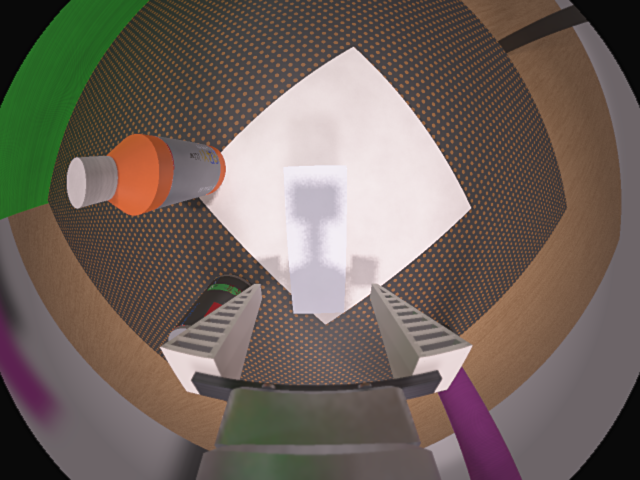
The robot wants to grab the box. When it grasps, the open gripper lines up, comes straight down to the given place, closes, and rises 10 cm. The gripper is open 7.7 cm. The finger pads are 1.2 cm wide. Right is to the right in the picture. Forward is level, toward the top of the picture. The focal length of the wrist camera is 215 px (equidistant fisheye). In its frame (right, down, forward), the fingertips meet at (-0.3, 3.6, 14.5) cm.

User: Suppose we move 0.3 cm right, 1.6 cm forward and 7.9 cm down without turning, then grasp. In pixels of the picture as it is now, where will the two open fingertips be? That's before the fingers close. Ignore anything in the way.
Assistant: (280, 236) and (356, 236)

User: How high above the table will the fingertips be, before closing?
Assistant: 2.7 cm

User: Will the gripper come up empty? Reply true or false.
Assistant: false

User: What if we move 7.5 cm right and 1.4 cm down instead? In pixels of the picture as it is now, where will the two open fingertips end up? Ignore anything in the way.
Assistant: (364, 281) and (448, 276)

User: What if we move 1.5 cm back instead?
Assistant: (263, 308) and (368, 307)

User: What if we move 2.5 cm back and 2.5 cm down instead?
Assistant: (271, 300) and (361, 300)

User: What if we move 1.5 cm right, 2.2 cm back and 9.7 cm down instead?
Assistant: (295, 263) and (361, 263)
